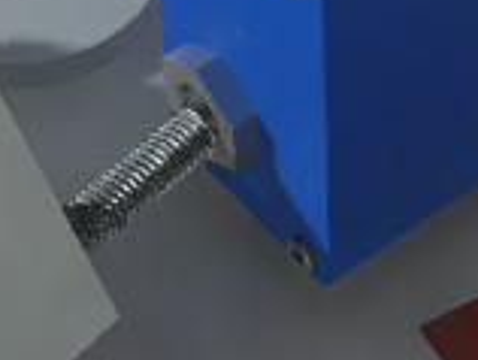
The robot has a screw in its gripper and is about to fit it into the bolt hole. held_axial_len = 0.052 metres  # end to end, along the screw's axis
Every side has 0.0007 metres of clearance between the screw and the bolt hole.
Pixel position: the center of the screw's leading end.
(199, 129)

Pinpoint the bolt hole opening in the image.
(198, 114)

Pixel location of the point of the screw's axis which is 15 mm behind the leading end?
(124, 191)

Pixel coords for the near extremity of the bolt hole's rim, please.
(208, 108)

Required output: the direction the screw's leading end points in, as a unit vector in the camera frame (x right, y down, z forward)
[0.68, -0.53, 0.51]

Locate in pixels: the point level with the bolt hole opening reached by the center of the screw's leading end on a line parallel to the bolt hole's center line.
(203, 127)

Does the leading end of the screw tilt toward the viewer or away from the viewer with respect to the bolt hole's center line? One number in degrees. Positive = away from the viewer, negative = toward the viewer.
6

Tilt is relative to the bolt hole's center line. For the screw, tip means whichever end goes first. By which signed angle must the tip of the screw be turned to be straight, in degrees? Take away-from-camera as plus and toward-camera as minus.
-6°

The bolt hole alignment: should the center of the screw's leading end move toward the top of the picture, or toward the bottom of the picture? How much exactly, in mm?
2 mm up

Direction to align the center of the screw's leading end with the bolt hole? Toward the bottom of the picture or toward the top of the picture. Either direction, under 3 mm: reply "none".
none

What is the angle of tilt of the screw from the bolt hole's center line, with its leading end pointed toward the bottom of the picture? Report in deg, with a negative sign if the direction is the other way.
-7

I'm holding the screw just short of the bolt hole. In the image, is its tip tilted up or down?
Up
